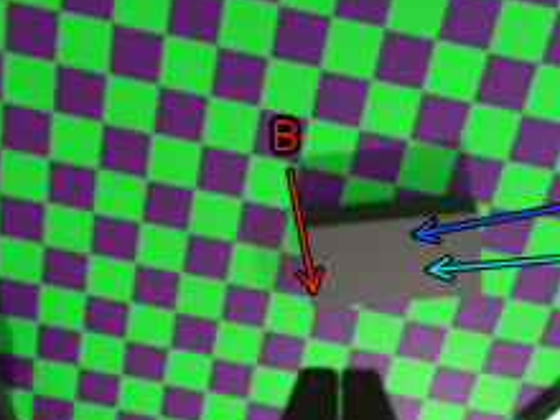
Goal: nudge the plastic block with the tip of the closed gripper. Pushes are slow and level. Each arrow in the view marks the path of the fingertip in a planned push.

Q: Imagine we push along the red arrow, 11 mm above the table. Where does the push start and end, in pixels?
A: From [289, 171] to [313, 291]

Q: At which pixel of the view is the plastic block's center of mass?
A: [390, 251]

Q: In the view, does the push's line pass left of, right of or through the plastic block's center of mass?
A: Left of it

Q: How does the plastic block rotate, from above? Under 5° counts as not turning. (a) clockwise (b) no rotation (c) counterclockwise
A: c
